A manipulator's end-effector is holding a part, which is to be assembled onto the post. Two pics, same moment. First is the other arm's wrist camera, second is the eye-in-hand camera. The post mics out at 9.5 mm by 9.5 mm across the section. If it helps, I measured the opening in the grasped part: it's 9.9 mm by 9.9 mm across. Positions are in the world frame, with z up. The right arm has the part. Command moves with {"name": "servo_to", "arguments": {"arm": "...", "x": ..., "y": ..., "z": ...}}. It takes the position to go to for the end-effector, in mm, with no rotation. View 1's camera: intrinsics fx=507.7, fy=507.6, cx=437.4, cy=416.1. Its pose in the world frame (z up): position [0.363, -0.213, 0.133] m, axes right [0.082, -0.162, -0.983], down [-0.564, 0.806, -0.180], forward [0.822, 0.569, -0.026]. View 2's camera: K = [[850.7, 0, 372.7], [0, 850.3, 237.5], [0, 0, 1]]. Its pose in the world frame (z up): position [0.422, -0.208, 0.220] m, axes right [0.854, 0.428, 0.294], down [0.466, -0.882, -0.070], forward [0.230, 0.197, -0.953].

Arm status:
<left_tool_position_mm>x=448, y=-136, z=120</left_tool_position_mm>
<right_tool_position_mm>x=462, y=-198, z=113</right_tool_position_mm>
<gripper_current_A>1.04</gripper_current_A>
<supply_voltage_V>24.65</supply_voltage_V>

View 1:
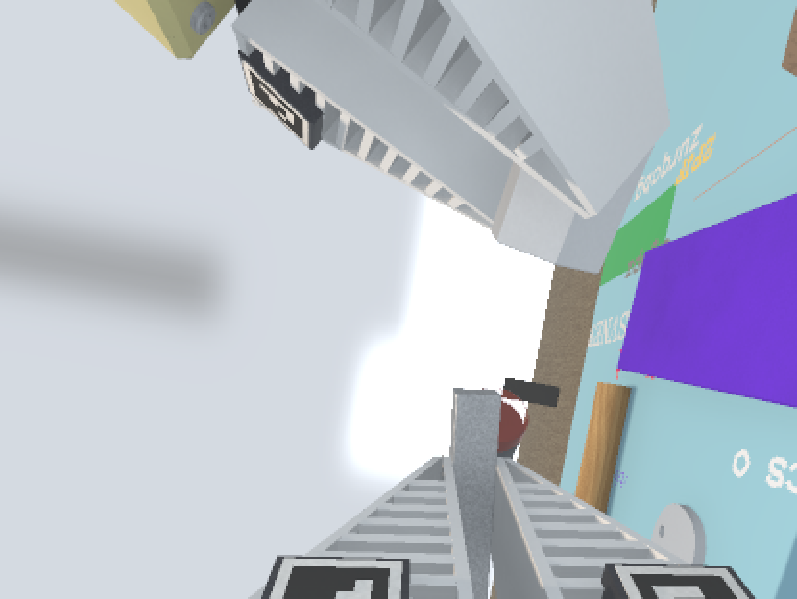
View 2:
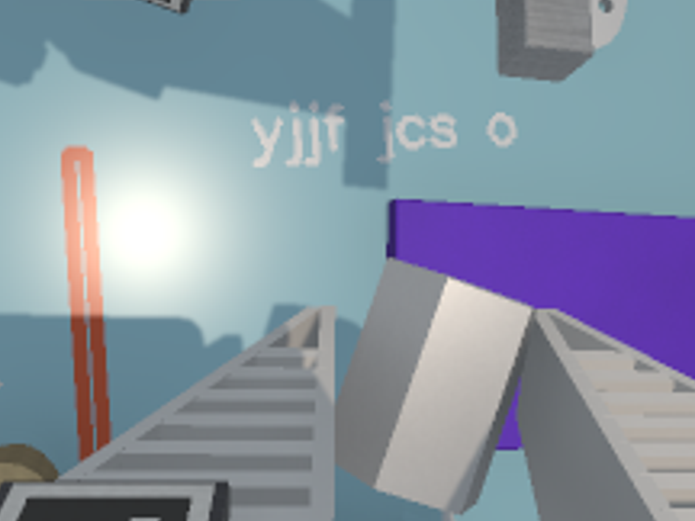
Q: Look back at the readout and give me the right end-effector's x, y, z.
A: x=462, y=-198, z=113
